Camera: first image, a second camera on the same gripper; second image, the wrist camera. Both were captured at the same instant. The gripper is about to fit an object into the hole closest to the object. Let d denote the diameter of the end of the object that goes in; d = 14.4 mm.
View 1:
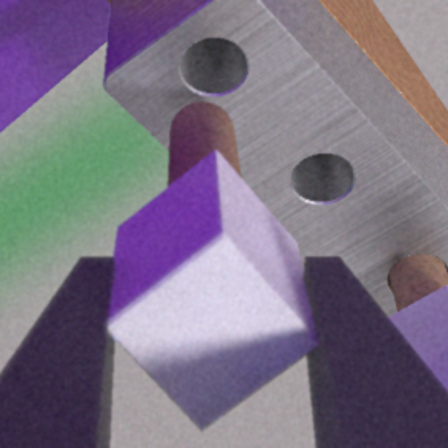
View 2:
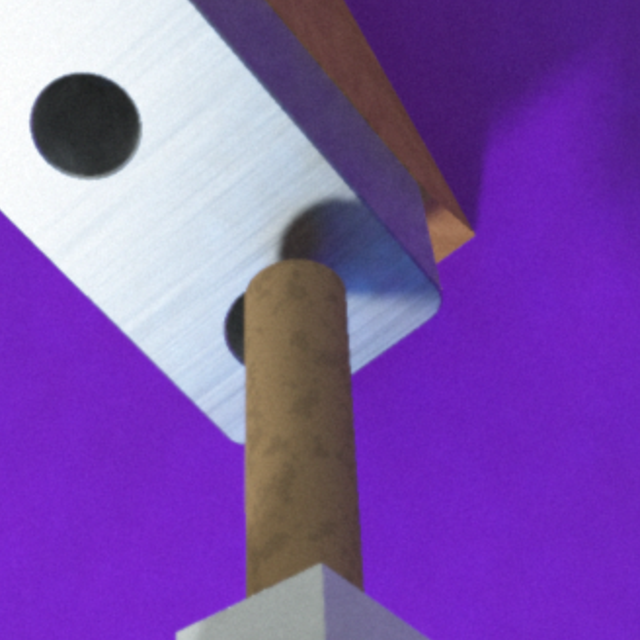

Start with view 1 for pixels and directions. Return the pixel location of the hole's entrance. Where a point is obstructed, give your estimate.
(213, 67)
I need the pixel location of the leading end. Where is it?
(202, 132)
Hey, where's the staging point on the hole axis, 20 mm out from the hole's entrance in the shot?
(216, 119)
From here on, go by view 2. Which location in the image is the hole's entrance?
(275, 329)
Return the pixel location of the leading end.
(295, 296)
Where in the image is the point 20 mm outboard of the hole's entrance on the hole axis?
(276, 397)
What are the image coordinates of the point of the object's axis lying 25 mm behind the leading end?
(300, 432)
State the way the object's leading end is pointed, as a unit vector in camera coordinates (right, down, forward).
[-0.01, -0.78, 0.63]
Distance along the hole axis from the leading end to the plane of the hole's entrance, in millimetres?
10.1 mm
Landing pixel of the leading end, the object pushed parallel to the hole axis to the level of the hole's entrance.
(294, 265)
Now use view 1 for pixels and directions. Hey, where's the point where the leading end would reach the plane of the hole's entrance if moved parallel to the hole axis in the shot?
(201, 106)
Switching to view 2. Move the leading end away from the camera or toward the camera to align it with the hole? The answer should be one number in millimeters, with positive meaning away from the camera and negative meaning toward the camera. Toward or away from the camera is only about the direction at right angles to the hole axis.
+10.5
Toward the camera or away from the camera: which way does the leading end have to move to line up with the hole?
Away
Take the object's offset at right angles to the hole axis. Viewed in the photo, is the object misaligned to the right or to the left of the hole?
Right
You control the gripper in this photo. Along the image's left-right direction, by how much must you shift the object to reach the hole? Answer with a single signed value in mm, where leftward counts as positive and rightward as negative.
+3.0 mm
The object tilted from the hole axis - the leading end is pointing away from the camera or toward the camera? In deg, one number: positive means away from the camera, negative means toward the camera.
-18
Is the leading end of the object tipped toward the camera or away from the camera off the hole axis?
Toward
